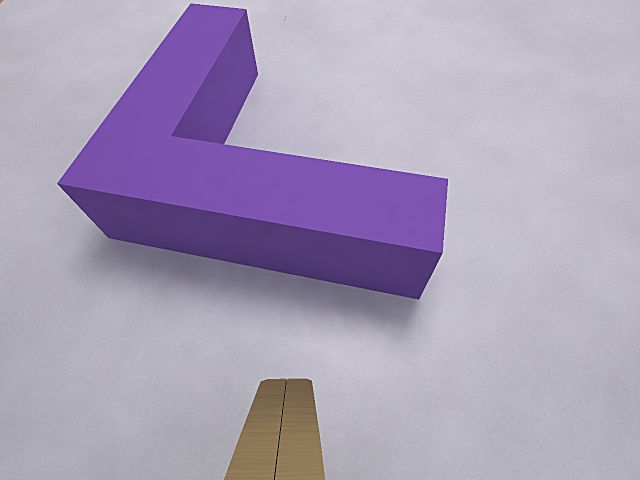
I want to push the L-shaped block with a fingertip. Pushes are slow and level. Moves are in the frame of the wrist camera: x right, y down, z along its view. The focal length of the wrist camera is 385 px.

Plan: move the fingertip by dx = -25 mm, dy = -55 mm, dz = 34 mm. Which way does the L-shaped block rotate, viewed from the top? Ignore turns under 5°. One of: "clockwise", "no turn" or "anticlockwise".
no turn

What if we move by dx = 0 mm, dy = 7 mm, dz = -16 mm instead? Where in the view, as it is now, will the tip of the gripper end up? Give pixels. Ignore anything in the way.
[281, 457]

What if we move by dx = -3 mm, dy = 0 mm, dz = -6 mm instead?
[271, 400]

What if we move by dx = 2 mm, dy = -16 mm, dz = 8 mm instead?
[299, 317]

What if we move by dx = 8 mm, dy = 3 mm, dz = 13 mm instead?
[321, 382]

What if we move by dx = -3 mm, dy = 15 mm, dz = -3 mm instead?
[272, 457]
